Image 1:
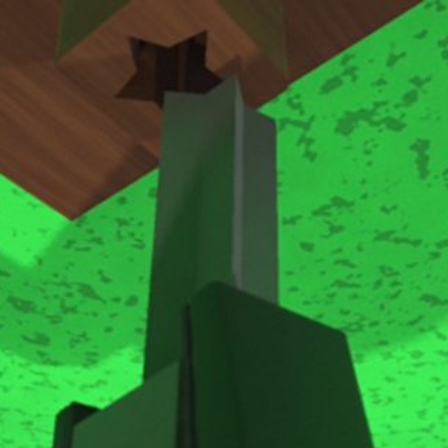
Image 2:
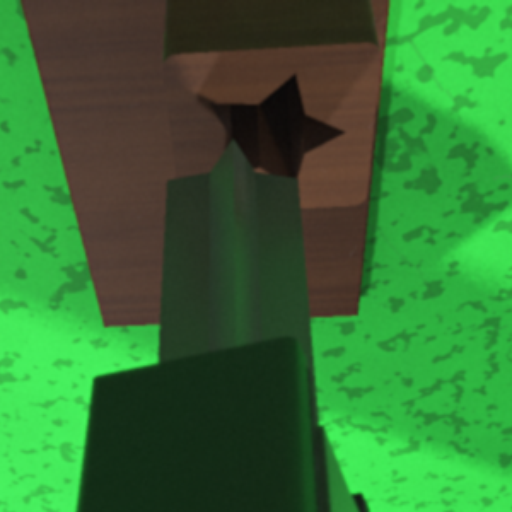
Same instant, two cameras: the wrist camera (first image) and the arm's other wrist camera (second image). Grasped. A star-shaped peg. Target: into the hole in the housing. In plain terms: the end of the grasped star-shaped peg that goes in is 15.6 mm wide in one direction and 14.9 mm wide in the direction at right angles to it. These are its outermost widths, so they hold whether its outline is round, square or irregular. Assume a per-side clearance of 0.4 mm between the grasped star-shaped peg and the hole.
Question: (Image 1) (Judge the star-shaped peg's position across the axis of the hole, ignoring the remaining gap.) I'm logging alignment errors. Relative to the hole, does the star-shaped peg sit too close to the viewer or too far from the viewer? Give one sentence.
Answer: It sits too far from the viewer.
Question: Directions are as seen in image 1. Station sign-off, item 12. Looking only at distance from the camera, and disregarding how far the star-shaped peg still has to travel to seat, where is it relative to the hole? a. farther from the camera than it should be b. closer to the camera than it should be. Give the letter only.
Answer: a
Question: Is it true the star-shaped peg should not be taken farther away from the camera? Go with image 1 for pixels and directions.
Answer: Yes
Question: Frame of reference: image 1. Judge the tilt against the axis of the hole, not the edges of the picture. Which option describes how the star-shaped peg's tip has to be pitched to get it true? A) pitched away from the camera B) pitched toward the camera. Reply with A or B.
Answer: A
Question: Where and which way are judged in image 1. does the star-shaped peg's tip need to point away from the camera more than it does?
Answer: yes
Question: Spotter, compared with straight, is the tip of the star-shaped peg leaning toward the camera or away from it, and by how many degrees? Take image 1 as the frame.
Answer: Toward the camera, 2°
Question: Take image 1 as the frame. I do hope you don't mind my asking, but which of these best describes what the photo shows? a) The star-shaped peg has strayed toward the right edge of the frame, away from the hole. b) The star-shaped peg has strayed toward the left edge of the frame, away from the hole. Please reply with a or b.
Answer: a
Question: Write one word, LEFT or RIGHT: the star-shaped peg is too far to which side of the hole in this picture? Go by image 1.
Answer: RIGHT
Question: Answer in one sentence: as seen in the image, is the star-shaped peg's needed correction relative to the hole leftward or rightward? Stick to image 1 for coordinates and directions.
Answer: Its needed correction is leftward.
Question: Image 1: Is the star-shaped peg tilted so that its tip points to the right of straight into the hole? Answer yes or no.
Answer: yes
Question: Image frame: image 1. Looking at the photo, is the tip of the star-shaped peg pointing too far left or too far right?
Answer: It's pointing too far right.
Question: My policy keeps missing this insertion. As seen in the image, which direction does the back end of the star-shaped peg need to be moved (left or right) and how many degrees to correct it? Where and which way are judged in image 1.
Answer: Right, 2 degrees
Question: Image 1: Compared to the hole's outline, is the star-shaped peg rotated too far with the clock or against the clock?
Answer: against
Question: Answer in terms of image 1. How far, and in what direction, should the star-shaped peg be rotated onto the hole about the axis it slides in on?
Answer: 15 degrees clockwise
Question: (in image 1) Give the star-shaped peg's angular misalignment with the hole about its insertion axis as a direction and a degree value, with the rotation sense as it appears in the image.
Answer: anticlockwise 15 deg
